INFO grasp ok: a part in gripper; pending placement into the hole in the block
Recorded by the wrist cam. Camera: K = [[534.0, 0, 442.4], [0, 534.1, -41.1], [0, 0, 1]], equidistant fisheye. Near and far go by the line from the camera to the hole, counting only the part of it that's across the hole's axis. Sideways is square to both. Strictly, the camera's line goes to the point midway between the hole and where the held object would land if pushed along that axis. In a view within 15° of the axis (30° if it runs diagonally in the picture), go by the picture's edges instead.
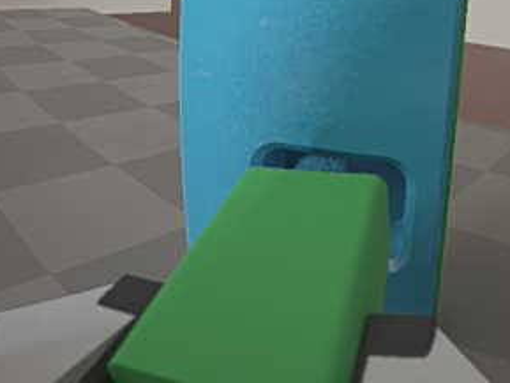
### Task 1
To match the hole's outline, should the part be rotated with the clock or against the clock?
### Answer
with

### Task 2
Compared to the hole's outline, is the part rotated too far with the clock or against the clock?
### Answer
against

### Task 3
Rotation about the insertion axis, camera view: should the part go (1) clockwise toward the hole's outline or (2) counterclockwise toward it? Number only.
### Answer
1

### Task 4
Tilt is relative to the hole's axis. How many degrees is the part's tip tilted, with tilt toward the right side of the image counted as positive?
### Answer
-2°

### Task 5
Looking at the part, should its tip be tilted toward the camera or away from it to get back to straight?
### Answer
away

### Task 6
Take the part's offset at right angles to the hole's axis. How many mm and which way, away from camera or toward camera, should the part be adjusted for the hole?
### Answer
4.8 mm away from the camera.
